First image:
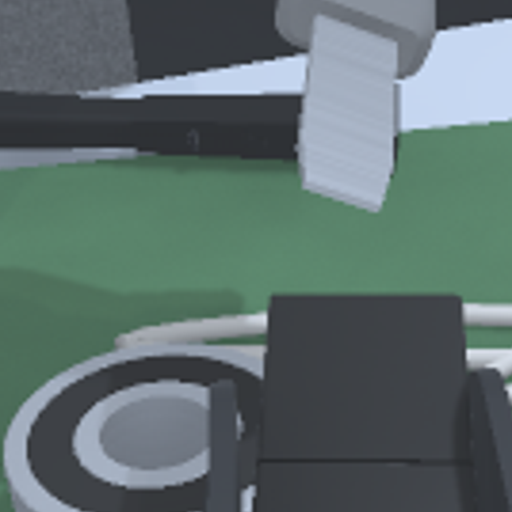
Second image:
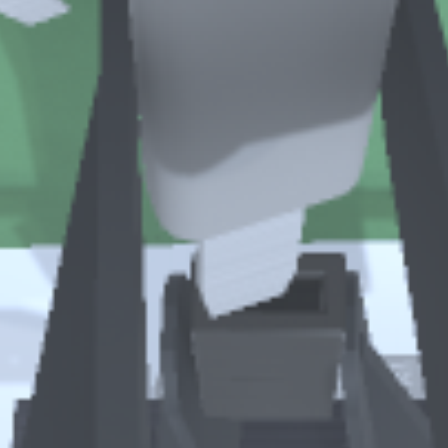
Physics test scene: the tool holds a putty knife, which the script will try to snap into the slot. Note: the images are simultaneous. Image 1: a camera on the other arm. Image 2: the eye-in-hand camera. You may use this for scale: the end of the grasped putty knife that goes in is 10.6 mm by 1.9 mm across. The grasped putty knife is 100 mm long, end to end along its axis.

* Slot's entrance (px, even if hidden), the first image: x=365, y=331
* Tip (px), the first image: x=342, y=197
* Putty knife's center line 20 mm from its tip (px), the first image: x=349, y=101
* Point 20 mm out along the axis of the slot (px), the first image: x=366, y=212
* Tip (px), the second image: x=245, y=302
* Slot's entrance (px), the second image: x=268, y=291
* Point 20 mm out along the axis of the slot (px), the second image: x=269, y=240
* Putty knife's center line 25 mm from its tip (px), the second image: x=250, y=221
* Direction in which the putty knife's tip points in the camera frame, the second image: [0.00, 0.46, 0.89]
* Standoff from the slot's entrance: 15 mm
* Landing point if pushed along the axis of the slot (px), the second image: x=247, y=336
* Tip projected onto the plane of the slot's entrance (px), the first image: x=339, y=287
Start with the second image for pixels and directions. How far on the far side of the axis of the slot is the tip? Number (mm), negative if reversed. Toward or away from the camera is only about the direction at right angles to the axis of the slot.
-6
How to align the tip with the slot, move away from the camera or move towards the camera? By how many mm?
6 mm away
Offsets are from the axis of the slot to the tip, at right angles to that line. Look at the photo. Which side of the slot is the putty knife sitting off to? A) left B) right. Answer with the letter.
A
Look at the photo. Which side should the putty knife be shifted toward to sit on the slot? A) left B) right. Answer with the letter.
B
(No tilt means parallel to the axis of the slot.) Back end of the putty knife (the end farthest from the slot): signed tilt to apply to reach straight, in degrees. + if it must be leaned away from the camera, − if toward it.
-2.4°
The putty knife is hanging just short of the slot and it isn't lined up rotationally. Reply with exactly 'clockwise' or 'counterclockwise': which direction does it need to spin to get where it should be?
clockwise
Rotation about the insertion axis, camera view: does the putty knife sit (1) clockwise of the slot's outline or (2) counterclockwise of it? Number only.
2
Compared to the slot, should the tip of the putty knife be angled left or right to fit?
Right.
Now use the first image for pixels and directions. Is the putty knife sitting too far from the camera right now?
No
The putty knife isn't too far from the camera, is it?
No, it isn't.
